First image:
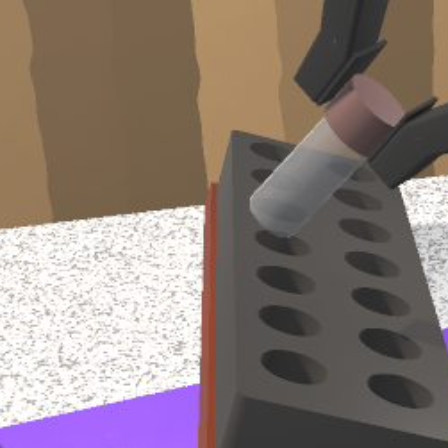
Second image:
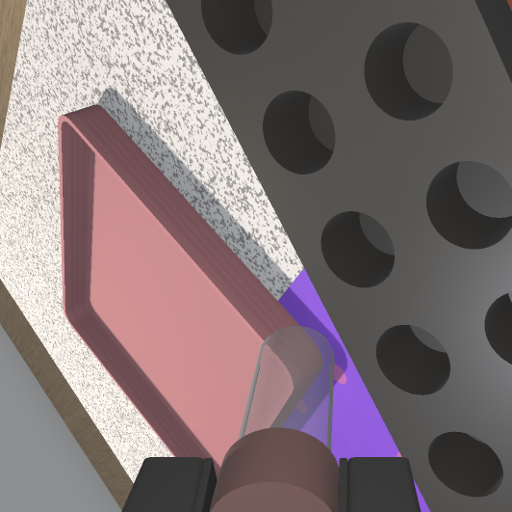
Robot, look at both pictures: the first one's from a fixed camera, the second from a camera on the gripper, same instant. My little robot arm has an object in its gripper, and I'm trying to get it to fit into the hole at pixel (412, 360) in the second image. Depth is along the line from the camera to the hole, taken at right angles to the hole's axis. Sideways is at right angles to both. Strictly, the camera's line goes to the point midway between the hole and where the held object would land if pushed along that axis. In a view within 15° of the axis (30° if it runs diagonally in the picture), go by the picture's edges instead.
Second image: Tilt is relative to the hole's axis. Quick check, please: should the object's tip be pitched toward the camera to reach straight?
Yes
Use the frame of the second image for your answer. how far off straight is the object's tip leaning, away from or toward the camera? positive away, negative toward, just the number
+16.2°
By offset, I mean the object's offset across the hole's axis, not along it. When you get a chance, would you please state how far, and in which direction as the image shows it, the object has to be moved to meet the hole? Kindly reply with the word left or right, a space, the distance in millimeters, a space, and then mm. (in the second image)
right 18.5 mm
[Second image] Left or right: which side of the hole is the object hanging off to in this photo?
left
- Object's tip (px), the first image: (270, 217)
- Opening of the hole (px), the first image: (290, 320)
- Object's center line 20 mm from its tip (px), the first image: (317, 166)
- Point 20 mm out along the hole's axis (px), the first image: (310, 251)
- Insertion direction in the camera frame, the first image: [-0.26, 0.85, 0.46]
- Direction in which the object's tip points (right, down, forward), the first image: [-0.62, 0.58, 0.53]
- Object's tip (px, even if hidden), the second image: (297, 356)
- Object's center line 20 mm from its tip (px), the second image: (288, 419)
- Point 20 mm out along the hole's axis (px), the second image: (374, 411)
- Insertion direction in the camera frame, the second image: [0.45, -0.36, 0.82]
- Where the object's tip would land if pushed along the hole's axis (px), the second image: (344, 311)
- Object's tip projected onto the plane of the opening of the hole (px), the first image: (250, 288)
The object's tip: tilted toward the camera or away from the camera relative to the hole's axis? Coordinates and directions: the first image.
Away
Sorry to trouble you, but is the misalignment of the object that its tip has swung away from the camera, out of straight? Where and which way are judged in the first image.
Yes
